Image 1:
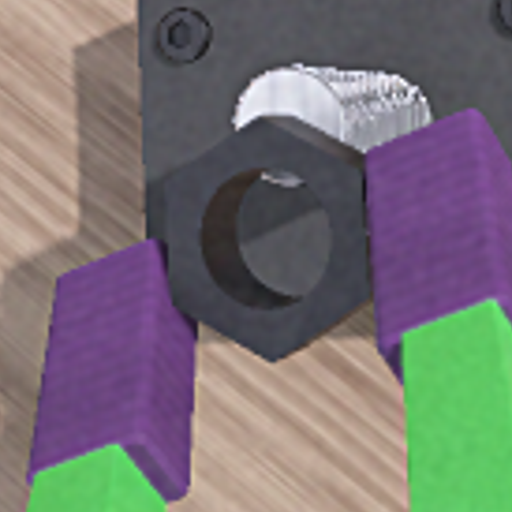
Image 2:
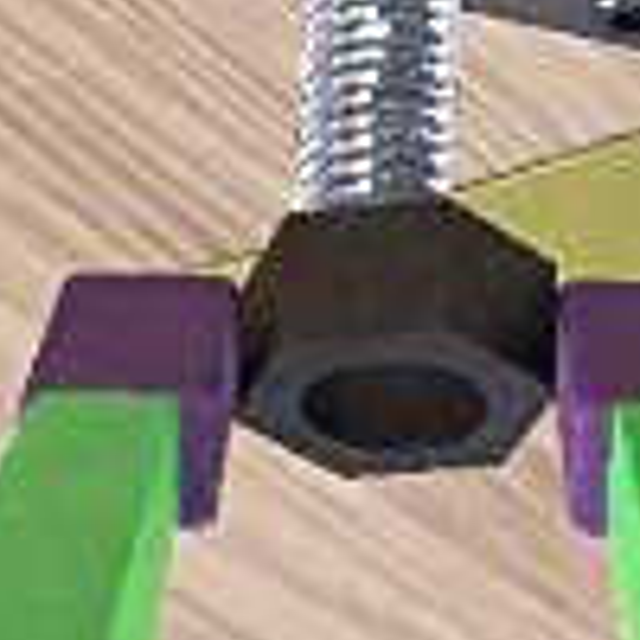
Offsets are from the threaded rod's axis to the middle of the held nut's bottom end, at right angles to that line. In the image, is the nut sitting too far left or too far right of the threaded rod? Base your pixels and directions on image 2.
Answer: Right
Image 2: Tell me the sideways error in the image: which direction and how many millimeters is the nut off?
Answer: Right, 1.5 mm
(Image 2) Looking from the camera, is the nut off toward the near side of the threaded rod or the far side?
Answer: Near side
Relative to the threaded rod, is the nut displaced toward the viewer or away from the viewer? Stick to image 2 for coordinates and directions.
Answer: Toward the viewer
